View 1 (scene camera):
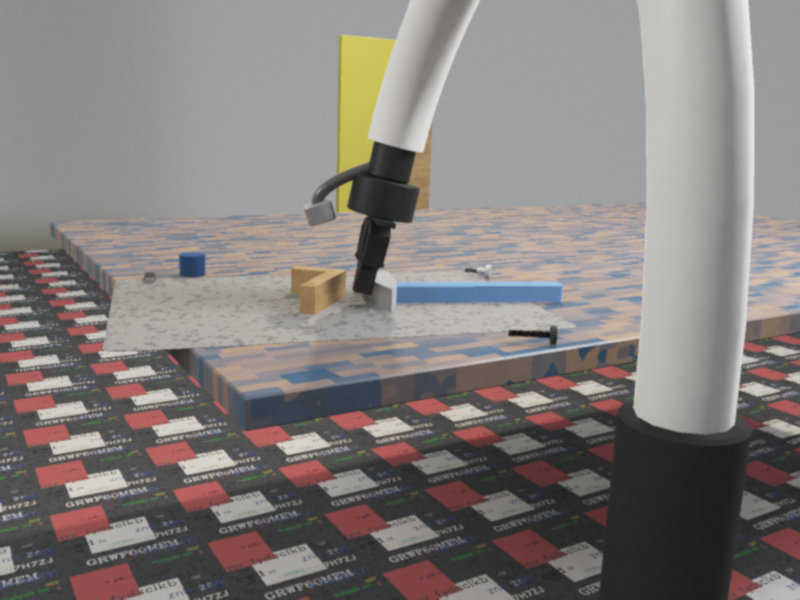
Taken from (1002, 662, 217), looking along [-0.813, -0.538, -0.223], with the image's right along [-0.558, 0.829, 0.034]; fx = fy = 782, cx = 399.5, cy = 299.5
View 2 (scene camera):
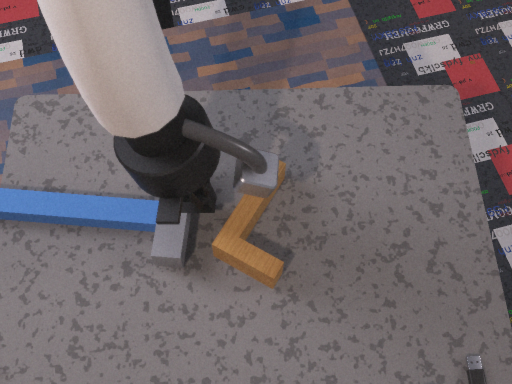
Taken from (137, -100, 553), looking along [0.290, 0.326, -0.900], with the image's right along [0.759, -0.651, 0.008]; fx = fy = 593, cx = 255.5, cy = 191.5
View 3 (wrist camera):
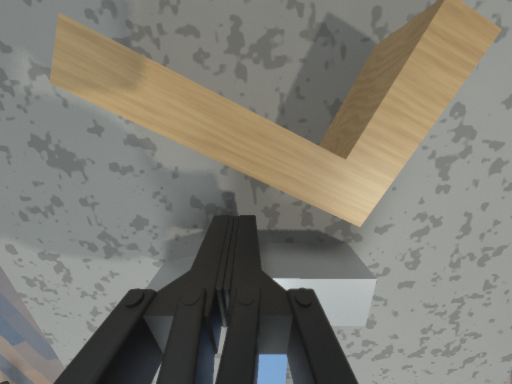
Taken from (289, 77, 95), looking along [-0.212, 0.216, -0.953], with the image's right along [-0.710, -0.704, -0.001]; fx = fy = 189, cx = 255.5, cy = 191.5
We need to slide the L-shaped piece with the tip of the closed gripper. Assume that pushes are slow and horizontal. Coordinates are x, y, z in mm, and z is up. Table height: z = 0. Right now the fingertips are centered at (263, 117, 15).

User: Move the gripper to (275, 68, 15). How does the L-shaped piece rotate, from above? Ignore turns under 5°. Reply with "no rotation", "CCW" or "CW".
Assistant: CCW

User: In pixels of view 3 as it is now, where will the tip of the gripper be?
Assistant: (296, 139)

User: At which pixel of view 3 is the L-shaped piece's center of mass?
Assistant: (280, 127)
